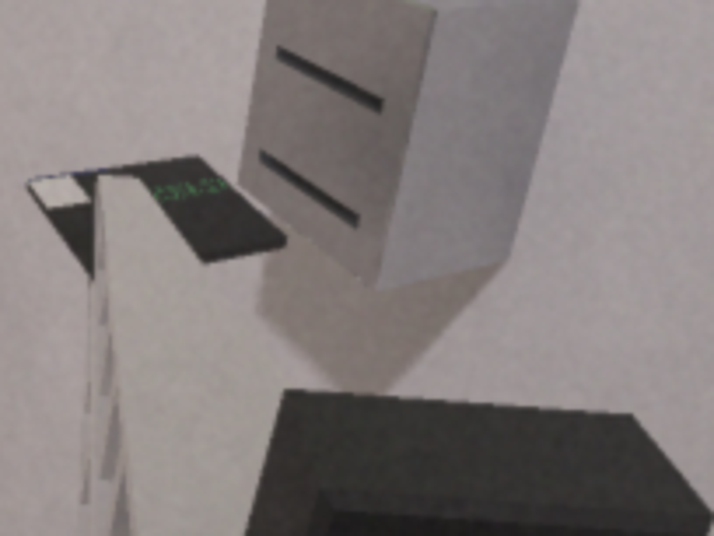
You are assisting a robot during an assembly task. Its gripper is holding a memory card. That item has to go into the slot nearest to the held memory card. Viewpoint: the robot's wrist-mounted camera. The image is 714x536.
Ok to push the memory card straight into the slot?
Not yet. Roll the memory card 4° anticlockwise, as seen from its rear end. Then guide it straight in.
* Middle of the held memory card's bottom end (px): (239, 198)
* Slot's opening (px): (305, 186)
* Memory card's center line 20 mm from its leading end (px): (130, 216)
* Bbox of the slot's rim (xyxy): [257, 147, 360, 231]
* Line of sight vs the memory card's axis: 55°
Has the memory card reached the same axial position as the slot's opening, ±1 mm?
No
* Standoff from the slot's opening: 13.2 mm
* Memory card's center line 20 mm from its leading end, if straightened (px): (130, 216)
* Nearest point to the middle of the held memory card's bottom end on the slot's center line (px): (239, 197)
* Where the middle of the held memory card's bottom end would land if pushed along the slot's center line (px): (305, 187)
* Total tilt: 0°
